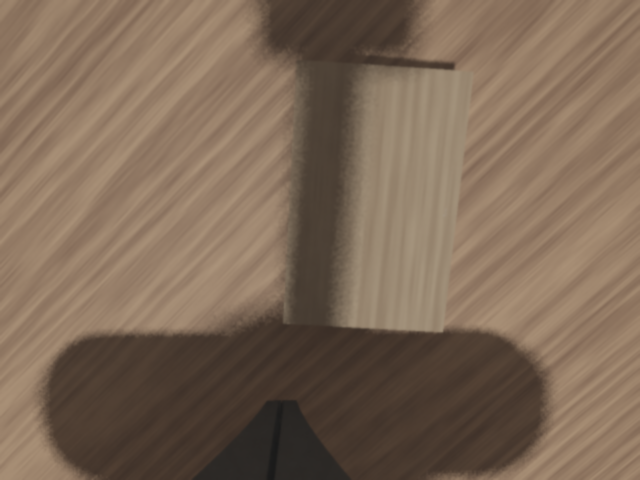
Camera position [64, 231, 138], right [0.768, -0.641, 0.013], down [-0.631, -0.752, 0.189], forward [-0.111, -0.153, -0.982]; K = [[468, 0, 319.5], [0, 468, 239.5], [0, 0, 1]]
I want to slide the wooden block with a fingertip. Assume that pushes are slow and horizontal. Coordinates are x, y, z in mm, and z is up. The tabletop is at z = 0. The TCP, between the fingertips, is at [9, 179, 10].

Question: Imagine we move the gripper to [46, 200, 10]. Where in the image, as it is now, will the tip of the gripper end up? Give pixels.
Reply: [335, 278]

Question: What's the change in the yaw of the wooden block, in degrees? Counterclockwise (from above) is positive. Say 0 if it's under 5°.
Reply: 0

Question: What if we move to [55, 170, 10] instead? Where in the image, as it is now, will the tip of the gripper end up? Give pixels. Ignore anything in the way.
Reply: [423, 336]
